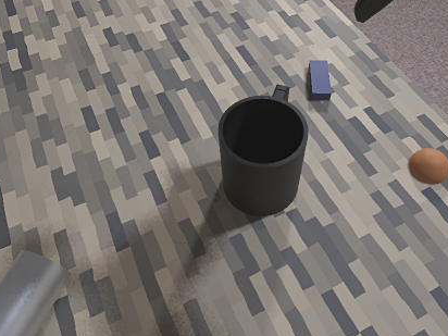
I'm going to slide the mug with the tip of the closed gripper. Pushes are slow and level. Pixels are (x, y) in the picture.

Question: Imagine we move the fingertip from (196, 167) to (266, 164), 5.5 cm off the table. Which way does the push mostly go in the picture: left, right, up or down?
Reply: right

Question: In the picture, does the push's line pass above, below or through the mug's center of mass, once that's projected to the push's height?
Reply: Below it

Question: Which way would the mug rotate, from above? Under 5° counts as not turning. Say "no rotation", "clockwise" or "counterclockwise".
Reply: counterclockwise
